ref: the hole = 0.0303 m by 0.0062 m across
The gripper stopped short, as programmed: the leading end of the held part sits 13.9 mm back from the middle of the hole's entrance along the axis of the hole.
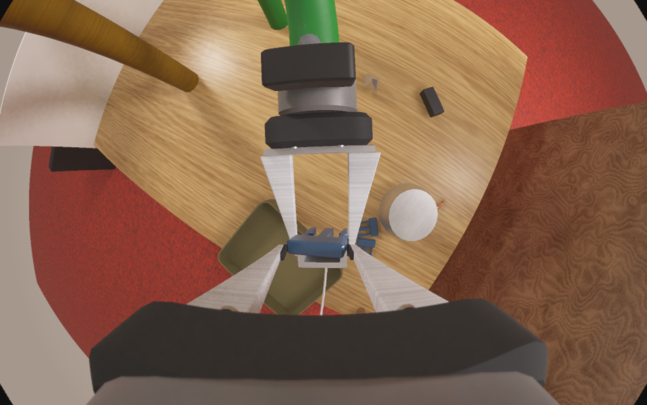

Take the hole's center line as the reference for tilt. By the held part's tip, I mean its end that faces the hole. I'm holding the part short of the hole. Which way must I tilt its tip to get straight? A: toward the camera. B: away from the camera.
B

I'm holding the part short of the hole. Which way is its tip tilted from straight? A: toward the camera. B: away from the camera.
A

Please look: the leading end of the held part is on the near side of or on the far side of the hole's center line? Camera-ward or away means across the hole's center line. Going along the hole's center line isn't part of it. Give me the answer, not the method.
Near side

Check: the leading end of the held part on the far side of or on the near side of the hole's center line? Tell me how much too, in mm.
28 mm to the near side

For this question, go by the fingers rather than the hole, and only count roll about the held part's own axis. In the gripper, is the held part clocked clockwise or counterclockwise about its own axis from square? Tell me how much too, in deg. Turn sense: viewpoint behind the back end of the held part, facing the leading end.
0°

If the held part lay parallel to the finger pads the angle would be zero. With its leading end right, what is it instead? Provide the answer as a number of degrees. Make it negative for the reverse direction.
+15

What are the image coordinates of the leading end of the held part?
[329, 231]

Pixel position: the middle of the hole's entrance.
[321, 258]

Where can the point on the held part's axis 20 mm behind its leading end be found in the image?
[323, 239]

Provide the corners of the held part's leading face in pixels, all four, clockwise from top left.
[312, 226], [347, 228], [347, 236], [312, 234]

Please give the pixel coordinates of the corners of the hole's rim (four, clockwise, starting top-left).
[303, 255], [340, 255], [340, 262], [303, 262]

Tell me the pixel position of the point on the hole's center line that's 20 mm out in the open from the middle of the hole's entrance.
[319, 268]

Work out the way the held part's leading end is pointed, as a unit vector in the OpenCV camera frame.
[0.23, -0.12, 0.96]

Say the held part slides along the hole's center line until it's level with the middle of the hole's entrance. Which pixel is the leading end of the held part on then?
[330, 227]

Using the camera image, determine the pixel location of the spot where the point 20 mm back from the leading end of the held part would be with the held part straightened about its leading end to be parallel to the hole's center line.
[328, 239]
